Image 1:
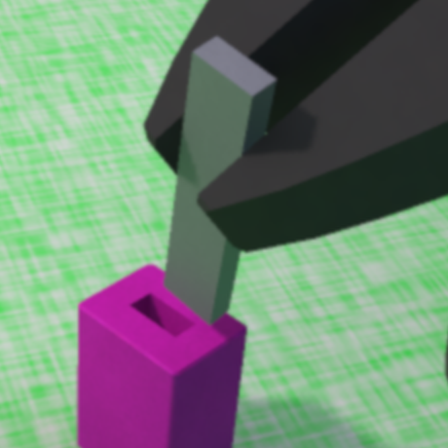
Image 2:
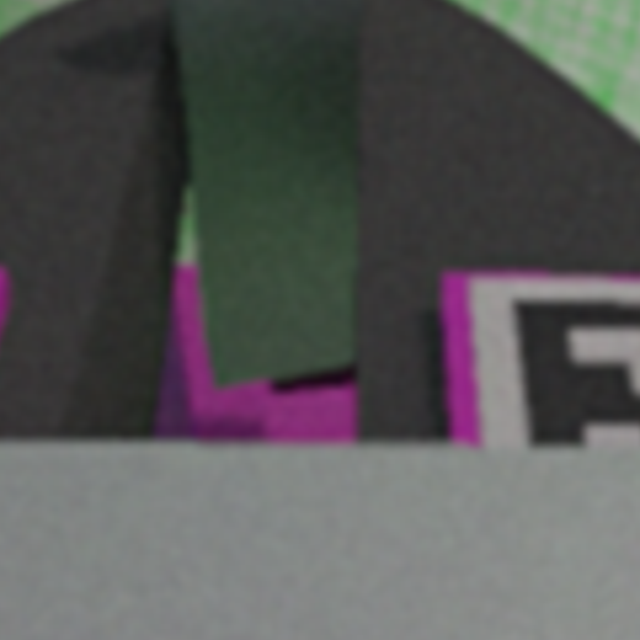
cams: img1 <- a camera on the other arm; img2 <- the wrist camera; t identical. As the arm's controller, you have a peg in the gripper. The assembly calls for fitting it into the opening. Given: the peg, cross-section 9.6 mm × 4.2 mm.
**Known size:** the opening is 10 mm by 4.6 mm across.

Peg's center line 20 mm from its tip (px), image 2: (272, 192)
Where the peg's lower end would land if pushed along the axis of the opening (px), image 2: (260, 379)
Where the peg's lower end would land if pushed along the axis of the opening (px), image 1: (193, 329)
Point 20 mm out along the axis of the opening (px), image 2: (407, 250)
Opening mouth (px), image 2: (334, 357)
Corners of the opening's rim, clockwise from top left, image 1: (129, 305), (150, 292), (196, 324), (175, 337)
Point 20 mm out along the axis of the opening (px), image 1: (169, 207)
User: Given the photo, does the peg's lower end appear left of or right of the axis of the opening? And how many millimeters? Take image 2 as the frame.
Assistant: Left, 5.2 mm
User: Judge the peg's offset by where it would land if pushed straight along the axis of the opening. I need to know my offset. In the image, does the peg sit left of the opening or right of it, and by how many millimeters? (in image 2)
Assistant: Left of it, 5.2 mm
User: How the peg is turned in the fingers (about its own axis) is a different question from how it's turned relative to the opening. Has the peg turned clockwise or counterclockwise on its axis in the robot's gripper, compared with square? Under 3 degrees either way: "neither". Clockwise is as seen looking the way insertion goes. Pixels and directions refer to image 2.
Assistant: Counterclockwise
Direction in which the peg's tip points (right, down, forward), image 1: [-0.08, 0.59, 0.80]
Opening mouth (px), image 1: (162, 314)
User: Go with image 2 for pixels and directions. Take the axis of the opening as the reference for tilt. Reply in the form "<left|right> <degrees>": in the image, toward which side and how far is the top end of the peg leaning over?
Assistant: left 13
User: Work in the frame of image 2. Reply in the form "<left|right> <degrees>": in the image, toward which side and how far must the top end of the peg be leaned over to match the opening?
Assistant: right 13
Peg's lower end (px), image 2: (279, 349)
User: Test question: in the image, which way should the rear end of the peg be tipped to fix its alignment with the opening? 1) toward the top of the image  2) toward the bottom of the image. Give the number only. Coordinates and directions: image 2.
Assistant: 2
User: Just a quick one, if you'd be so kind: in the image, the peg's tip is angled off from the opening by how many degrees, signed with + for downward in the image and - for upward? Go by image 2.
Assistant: +7°
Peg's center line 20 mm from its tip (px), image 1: (210, 212)
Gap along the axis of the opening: 6.2 mm
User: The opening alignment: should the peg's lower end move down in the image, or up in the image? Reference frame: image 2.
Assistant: Up
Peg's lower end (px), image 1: (196, 297)
